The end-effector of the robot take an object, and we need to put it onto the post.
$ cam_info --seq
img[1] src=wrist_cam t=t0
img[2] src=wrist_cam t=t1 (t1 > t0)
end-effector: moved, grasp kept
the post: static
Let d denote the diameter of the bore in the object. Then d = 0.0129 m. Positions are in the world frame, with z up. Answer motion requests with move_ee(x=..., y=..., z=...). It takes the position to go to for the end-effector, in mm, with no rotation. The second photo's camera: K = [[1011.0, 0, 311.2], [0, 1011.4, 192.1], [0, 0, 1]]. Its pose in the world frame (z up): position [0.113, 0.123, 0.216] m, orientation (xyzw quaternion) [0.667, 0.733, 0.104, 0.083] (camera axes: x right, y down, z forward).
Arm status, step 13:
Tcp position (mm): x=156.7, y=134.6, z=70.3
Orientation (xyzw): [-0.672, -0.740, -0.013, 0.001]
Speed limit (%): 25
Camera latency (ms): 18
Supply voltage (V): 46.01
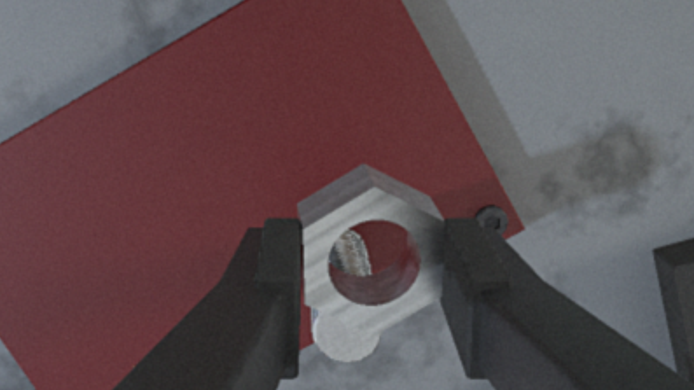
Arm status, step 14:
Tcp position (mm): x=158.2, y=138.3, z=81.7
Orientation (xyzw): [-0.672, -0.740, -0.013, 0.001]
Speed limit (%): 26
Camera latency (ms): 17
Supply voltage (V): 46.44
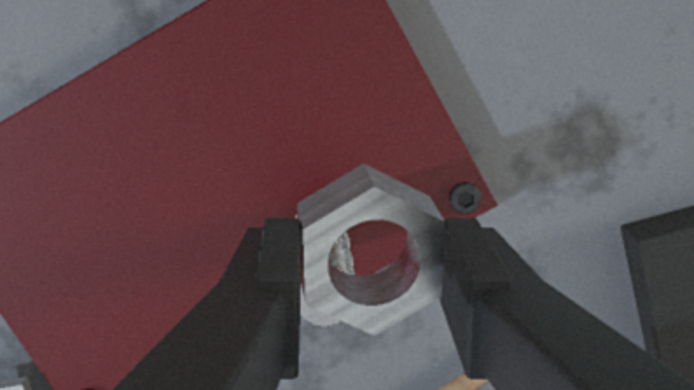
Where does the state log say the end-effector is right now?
x=158.2, y=138.3, z=81.7
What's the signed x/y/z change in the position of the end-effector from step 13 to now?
x=1.5, y=3.7, z=11.4
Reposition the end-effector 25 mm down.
move_ee(x=158.2, y=138.3, z=56.7)
